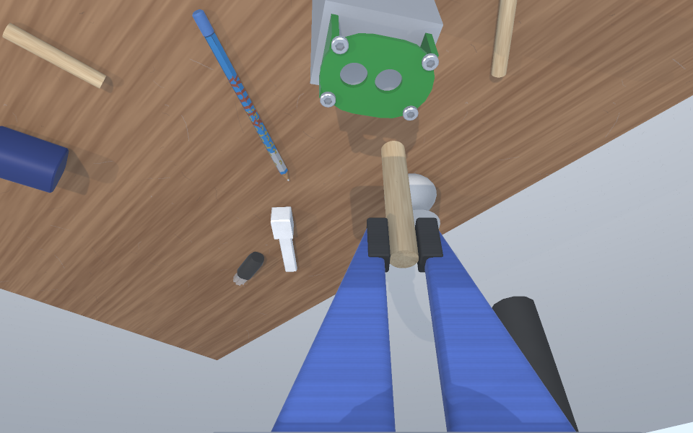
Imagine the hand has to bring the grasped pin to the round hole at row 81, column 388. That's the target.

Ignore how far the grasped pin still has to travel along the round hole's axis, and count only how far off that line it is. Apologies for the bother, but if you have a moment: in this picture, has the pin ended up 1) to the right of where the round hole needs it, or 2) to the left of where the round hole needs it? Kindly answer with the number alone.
2

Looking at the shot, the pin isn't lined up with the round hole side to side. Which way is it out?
Left

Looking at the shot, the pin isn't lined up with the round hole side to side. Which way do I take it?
Right

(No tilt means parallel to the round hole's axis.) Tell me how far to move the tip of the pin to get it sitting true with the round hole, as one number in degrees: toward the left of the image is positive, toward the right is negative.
2°

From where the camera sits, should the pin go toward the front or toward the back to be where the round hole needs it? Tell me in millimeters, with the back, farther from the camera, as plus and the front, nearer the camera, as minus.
-17.5 mm

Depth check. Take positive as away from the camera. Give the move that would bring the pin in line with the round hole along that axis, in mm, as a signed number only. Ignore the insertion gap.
-17.5
